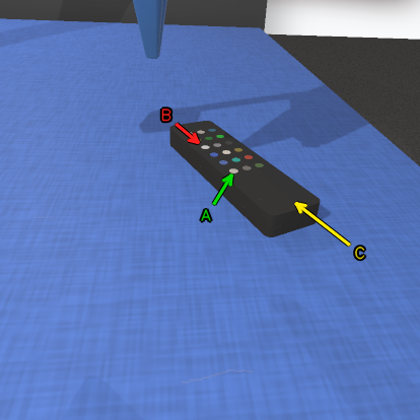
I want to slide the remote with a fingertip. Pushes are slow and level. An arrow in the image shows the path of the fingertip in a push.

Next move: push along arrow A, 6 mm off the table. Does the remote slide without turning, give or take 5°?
No
